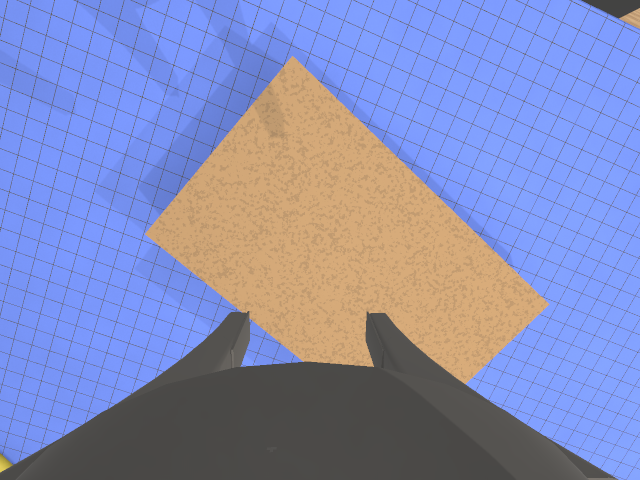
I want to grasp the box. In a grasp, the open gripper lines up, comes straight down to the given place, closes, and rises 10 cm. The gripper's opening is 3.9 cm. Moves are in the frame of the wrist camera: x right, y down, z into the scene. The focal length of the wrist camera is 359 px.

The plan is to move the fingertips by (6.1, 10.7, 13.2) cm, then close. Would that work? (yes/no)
no
